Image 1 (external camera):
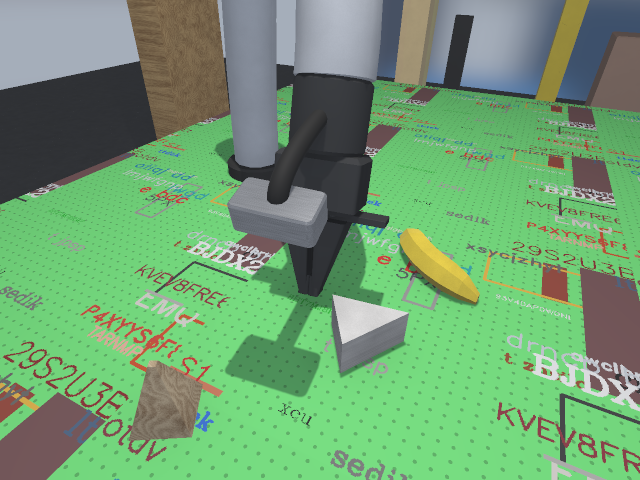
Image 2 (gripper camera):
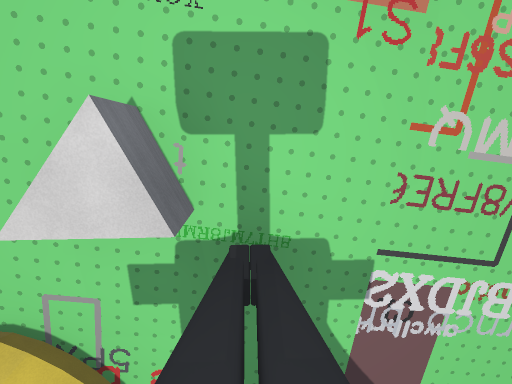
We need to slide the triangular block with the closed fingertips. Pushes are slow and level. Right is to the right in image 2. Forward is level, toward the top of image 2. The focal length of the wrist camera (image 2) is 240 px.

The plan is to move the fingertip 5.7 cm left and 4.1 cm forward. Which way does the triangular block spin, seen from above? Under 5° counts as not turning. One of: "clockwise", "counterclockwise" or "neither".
counterclockwise

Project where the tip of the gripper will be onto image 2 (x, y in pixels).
(121, 175)

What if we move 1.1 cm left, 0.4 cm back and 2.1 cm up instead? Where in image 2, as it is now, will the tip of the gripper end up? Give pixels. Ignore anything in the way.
(223, 294)
